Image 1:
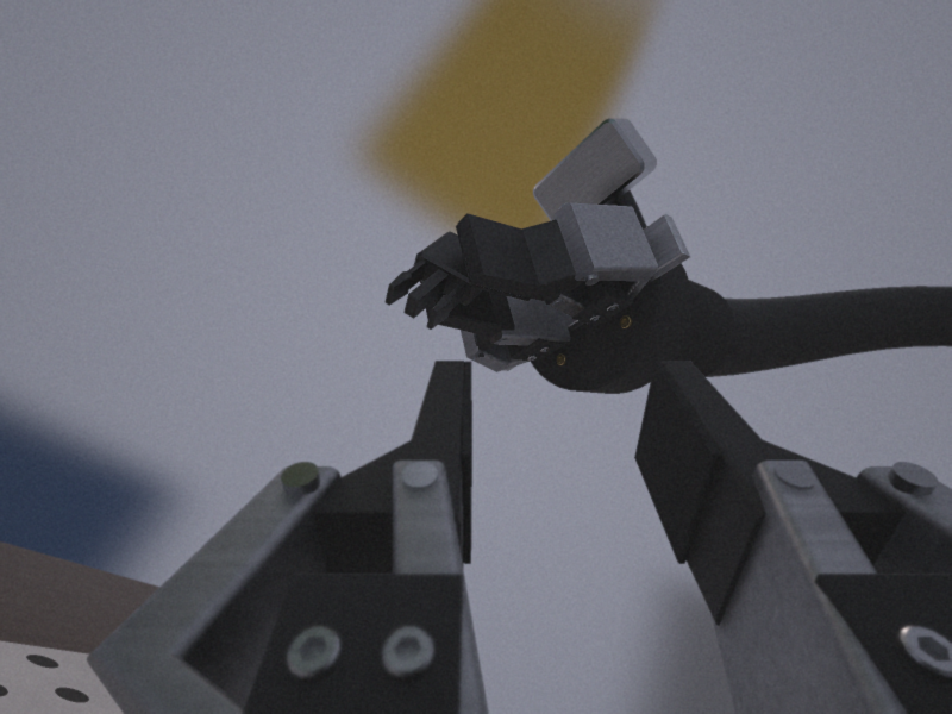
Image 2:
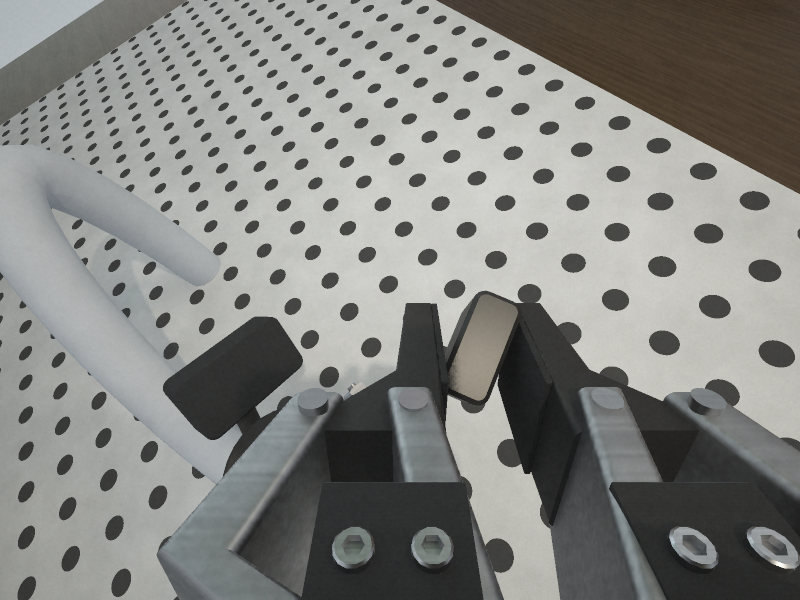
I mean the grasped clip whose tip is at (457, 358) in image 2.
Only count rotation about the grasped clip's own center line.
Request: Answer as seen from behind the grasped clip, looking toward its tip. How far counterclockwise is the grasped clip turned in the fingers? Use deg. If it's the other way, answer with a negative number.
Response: -24
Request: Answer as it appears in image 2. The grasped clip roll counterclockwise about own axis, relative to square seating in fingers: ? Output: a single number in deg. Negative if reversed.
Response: -24
